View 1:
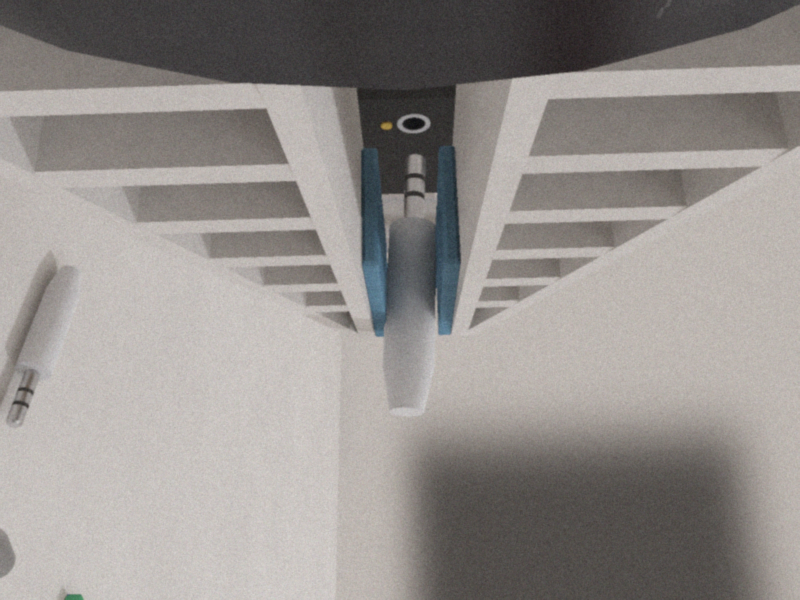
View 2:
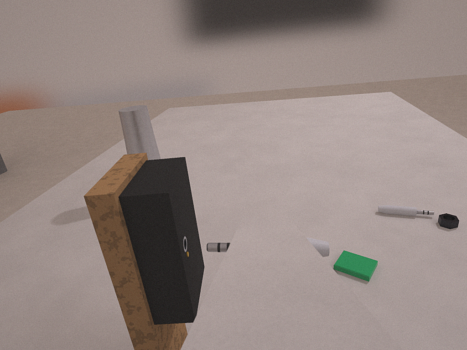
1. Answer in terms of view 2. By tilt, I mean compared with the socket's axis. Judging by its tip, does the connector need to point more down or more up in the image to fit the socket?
down
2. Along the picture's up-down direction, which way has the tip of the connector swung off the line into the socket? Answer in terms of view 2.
Upward
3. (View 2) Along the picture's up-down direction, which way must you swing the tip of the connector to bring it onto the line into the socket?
Downward
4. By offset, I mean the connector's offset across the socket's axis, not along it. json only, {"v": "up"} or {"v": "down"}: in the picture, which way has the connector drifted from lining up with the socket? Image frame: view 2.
{"v": "down"}
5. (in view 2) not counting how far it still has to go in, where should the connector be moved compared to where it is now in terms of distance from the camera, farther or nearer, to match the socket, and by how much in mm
farther, 2.6 mm
